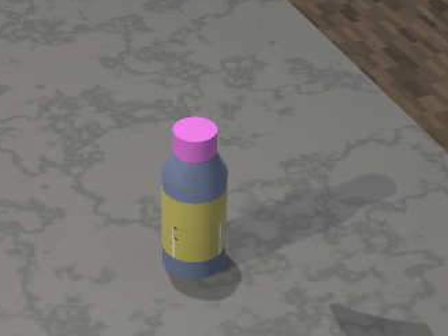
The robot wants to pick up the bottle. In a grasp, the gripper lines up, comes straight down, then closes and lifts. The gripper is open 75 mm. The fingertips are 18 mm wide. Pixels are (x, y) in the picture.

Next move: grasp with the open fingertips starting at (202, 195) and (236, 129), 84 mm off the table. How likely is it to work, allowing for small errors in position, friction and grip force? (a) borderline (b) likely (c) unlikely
a
